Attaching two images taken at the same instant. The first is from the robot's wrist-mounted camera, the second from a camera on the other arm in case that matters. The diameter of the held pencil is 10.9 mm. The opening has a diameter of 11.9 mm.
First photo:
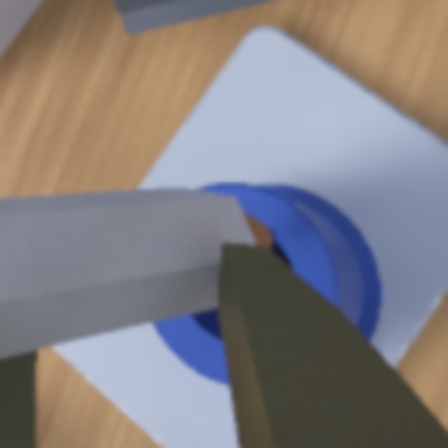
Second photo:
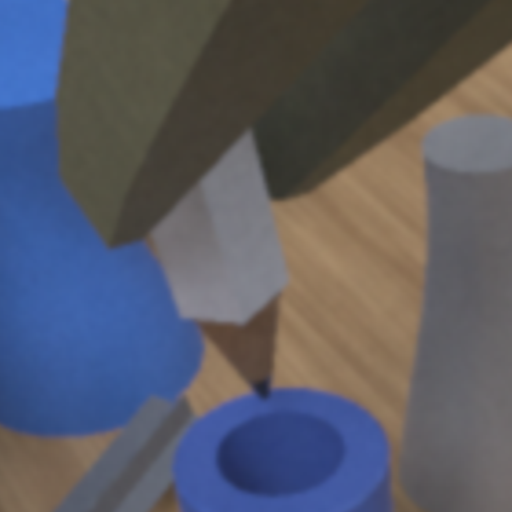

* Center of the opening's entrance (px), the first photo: (237, 282)
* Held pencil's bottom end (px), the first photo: (271, 234)
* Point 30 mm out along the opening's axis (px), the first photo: (185, 282)
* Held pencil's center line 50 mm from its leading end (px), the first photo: (17, 271)
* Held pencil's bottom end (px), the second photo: (264, 395)
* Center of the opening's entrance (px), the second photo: (280, 452)
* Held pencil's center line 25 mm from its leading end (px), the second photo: (205, 204)
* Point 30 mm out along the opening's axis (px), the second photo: (243, 155)
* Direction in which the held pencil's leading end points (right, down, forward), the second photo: [0.15, 0.50, 0.85]
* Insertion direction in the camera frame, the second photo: [0.07, 0.70, 0.71]
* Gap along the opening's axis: 2.0 mm
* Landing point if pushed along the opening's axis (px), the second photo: (266, 412)
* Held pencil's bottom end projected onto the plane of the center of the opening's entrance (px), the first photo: (273, 235)

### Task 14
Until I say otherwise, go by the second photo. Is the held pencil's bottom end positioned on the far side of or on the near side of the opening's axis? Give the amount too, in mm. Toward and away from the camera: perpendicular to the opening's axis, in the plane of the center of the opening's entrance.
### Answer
Far side, 6.1 mm

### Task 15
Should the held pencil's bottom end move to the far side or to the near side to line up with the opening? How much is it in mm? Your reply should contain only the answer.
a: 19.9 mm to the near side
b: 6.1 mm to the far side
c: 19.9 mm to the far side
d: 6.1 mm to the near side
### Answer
d

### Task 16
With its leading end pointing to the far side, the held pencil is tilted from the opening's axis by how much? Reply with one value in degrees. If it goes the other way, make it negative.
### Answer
14.0

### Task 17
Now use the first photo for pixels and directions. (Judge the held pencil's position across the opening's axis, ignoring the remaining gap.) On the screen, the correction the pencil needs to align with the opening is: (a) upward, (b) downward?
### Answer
(b) downward

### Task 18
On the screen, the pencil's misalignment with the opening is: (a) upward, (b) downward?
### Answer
(a) upward

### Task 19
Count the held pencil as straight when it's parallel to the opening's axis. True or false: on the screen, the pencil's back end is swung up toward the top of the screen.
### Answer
False
